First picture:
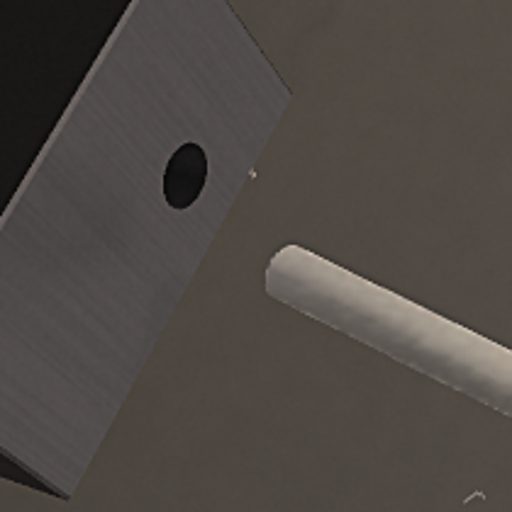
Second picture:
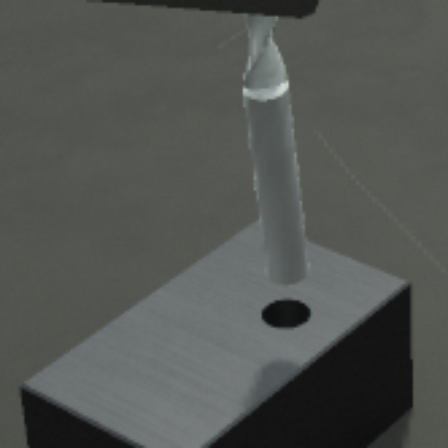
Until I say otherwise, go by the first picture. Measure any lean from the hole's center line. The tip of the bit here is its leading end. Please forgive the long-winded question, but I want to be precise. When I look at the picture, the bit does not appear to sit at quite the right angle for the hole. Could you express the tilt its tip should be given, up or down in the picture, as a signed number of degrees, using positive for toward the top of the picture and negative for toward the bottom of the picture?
-9°

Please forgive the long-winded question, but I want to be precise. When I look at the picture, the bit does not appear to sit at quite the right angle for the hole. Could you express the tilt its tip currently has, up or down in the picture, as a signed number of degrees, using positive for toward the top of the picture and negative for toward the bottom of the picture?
+9°

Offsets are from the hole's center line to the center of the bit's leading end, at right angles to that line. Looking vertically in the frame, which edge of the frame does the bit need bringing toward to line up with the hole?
The top edge

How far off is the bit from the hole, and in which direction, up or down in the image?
5.4 mm down

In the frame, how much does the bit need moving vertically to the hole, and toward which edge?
5.4 mm, toward the top edge

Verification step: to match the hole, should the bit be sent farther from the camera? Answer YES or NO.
NO
